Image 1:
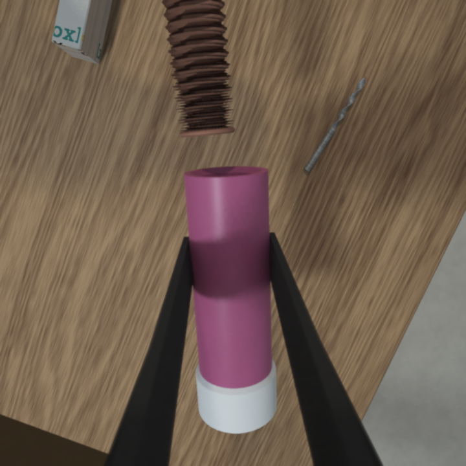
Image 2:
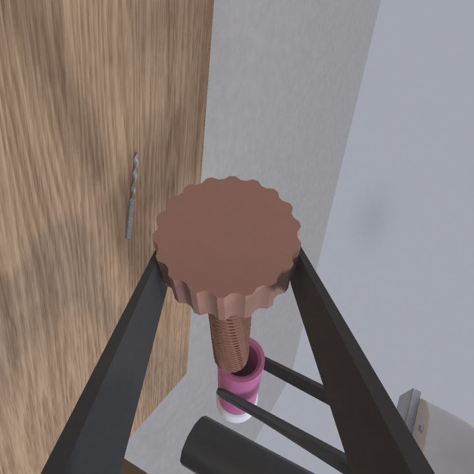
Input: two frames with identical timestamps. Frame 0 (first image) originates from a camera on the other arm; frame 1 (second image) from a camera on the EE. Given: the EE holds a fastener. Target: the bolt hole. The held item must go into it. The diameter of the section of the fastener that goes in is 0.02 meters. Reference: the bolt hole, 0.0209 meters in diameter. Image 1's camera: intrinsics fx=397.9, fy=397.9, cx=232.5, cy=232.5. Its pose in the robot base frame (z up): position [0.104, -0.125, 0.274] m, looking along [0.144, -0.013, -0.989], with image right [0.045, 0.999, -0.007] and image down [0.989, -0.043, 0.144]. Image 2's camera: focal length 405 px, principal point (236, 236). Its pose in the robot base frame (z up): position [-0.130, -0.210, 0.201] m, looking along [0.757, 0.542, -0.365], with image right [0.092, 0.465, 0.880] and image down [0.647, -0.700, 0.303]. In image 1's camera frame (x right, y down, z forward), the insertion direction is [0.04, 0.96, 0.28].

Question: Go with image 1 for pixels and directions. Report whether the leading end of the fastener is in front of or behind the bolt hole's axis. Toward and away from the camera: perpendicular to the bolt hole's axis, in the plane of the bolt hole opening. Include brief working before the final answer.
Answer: Image 1: leading end at (207, 134), bolt hole at (226, 171)
Image 2: leading end at (231, 356), bolt hole at (241, 358)
Let g be the gap along the axis, d the offset away from image 1's camera, and s the offset to the right in image 1
s ≈ -5.6 mm
In image 1 it looks 12.7 mm out along the axis: 0.99 g + 0.13 d = 12.7
In image 2 it looks -5.8 mm across the axis (right is positive): -0.95 d + 0.33 s = -5.8
Solving: g = 12.3 mm, d = 4.2 mm
Answer: behind

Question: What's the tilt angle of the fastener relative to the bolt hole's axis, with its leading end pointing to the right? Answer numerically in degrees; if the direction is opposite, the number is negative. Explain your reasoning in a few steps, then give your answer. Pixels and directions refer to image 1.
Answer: Leading end at (207, 134)
30 mm back along its center line: (197, 39)
If it were straight, that would be at (201, 39)
The difference has a component of 4.3 px to the left
At about 3.1 px/mm, that's 4.3 / 3.1 = 1.4 mm
Its rear end leans asin(1.4 / 30) = 3° that way, so its leading end points to the right
Answer: 3
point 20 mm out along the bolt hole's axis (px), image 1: (223, 110)
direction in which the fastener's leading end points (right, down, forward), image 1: [0.09, 0.96, 0.27]
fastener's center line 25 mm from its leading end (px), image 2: (230, 340)
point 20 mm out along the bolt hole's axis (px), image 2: (242, 345)
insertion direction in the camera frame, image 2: [-0.03, 0.60, 0.80]
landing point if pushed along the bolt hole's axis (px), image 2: (230, 363)
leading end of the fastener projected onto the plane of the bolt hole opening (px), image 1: (209, 170)

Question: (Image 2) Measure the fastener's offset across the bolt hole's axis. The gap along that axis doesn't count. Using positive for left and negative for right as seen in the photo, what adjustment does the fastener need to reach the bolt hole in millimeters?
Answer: -5.9 mm

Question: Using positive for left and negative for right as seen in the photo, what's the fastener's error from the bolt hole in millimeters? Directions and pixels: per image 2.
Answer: +5.9 mm
